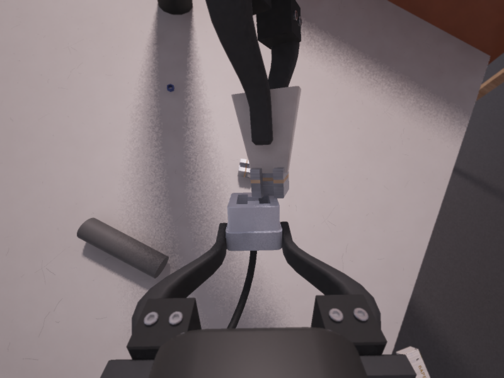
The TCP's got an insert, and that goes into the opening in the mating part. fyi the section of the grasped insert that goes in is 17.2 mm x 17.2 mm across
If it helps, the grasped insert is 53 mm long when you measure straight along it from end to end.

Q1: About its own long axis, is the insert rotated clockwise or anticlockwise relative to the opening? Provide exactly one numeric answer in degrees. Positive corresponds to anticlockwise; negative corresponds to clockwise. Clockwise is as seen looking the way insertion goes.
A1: -18

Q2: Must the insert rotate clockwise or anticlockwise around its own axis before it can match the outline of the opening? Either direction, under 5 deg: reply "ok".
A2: anticlockwise

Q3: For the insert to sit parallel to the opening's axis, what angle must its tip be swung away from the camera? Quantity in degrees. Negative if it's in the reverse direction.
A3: 1

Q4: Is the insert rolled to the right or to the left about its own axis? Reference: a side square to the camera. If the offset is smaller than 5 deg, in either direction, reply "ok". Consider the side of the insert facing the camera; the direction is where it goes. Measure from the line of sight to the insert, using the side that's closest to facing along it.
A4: left

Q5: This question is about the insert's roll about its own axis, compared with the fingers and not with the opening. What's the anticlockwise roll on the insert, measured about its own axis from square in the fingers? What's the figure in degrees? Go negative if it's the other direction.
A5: 10

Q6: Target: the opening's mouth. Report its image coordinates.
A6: (253, 198)

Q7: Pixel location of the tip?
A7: (271, 193)

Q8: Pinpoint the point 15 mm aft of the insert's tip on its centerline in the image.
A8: (270, 167)

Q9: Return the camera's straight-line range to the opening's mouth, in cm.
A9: 12.8 cm

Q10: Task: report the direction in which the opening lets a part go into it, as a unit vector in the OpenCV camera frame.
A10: [0.02, 0.97, 0.26]

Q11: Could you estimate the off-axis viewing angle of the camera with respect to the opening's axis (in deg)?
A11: 73

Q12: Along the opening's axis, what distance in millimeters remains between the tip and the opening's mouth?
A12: 3 mm

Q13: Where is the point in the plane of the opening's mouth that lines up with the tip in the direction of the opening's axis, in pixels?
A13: (271, 198)

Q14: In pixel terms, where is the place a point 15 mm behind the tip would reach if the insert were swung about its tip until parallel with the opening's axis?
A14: (271, 167)

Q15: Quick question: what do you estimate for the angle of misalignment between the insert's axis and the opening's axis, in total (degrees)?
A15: 3
